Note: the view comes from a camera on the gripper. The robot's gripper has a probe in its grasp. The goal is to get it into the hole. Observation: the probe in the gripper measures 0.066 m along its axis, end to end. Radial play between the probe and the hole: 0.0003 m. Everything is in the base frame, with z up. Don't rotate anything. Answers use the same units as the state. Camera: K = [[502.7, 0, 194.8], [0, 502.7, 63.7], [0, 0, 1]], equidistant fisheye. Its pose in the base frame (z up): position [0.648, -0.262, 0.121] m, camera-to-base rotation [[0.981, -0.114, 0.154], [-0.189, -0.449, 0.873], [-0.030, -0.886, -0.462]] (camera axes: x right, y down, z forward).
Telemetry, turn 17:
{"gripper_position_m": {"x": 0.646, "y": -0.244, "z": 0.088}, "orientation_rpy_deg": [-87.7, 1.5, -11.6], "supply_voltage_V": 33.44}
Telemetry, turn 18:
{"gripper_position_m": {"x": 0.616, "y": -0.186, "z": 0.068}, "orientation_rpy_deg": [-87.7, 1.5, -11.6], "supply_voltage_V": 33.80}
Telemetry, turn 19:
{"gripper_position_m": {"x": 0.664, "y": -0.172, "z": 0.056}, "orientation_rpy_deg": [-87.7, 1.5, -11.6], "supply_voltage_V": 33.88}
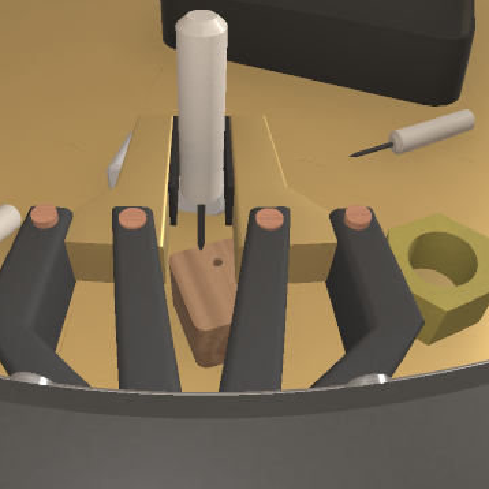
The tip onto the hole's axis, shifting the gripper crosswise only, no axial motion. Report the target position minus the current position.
{"x": 0.003, "y": -0.004, "z": 0.000}
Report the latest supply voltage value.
33.88 V
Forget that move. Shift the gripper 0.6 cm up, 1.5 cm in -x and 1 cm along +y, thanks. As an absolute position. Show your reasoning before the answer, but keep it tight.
Now at {"x": 0.664, "y": -0.172, "z": 0.056}
Move by {"x": -0.015, "y": 0.010, "z": 0.006}
x: 0.664 - 0.015 = 0.649
y: -0.172 + 0.010 = -0.162
z: 0.056 + 0.006 = 0.062
Answer: {"x": 0.649, "y": -0.162, "z": 0.062}
